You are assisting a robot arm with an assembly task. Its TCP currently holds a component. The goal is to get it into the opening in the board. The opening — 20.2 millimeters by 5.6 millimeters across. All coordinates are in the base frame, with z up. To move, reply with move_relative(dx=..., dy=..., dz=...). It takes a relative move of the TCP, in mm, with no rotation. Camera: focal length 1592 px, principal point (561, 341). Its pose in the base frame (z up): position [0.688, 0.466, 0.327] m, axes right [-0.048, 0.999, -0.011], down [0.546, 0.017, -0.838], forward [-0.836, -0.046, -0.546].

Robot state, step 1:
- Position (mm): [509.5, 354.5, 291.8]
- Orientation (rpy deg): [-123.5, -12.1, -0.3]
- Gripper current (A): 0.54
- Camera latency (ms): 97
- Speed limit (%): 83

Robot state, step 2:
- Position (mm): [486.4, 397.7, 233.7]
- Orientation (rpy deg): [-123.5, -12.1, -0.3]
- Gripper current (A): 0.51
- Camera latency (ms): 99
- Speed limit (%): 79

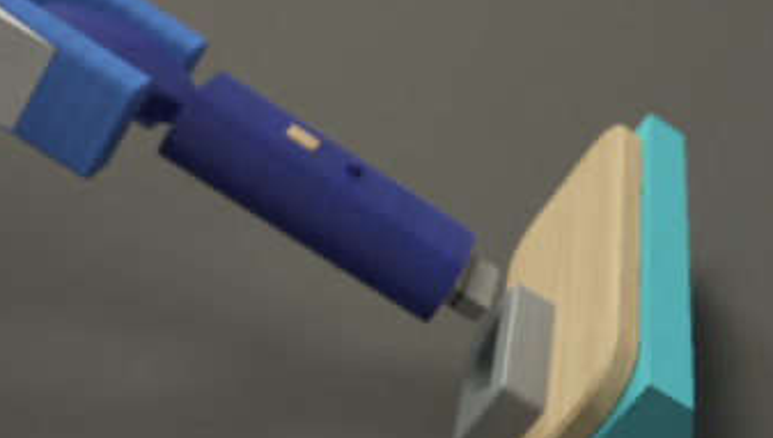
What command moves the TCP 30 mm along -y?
move_relative(dx=0.0, dy=-30.0, dz=0.0)

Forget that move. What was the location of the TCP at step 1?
[509.5, 354.5, 291.8]

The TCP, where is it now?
[486.4, 397.7, 233.7]
